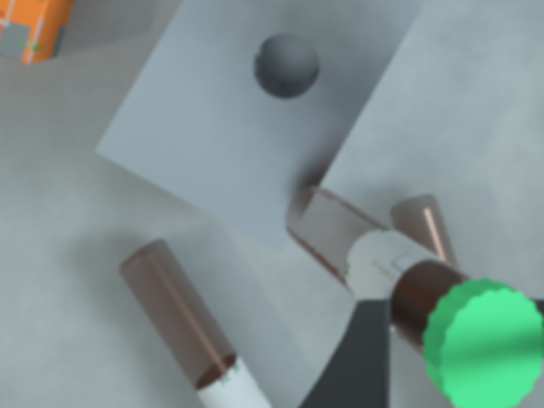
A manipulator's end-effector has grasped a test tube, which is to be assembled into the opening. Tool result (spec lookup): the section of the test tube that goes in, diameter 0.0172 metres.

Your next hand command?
Tilt the test tube's tail end 19.5 degrees left, pivoting on its tip. Move the test tube 8.2 mm left and 41.9 mm up in the image. Then guide it straight in.
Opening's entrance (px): (286, 66)
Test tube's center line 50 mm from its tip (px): (382, 267)
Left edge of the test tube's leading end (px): (286, 219)

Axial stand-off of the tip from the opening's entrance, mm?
Can't tell exactly when looking along the axis: probably 0 to 20 mm. A look from the side would help.
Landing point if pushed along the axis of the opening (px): (313, 204)
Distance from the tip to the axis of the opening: 42.7 mm
